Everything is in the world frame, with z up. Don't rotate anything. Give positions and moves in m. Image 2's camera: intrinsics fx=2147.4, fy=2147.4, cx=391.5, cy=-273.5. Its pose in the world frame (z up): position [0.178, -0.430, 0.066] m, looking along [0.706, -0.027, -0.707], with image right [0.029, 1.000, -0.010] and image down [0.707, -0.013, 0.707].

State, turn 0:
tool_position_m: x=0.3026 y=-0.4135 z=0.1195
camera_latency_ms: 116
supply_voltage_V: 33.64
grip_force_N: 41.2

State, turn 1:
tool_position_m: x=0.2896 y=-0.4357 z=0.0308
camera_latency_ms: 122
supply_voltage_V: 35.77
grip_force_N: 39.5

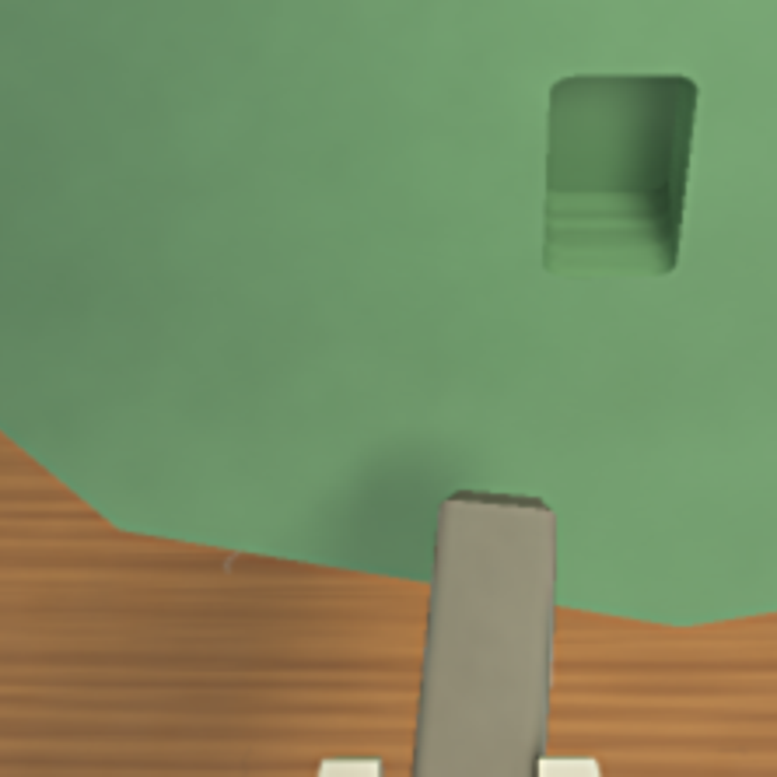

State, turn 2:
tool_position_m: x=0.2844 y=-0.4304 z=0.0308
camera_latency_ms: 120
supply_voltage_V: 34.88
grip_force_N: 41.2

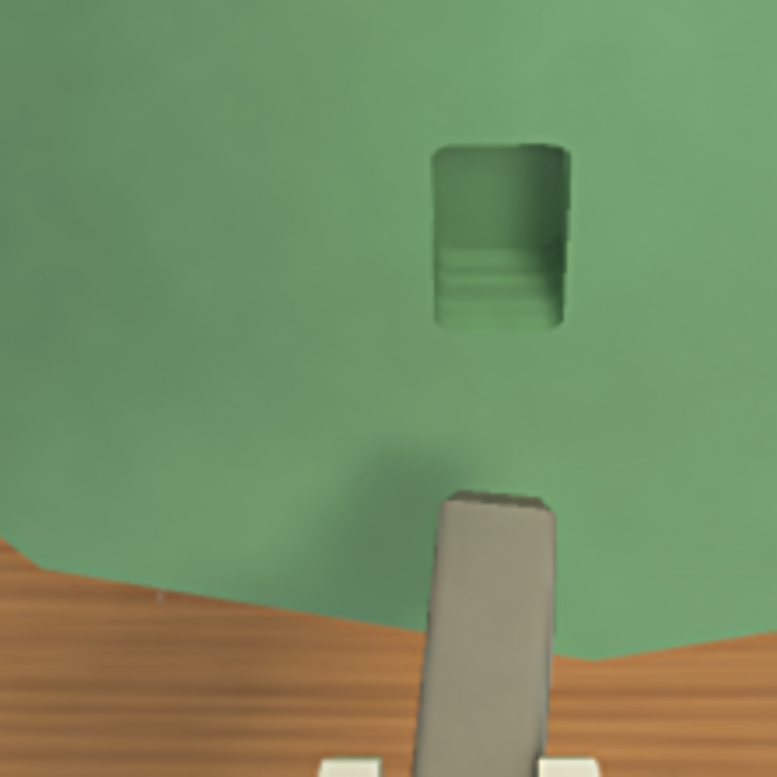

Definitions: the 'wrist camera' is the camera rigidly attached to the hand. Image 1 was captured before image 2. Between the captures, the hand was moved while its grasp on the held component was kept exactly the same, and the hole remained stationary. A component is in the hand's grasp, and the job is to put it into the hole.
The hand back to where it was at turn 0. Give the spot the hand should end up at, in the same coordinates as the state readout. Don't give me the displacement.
x=0.3026 y=-0.4135 z=0.1195
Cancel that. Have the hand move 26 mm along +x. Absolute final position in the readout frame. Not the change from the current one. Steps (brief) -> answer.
Now at x=0.2844 y=-0.4304 z=0.0308
Move by x=0.0260 y=0.0000 z=0.0000
x: 0.2844 + 0.0260 = 0.3104
y: -0.4304 + 0.0000 = -0.4304
z: 0.0308 + 0.0000 = 0.0308
Answer: x=0.3104 y=-0.4304 z=0.0308
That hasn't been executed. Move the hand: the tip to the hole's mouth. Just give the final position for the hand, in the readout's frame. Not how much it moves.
x=0.2685 y=-0.4304 z=0.0229
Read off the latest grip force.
41.2 N
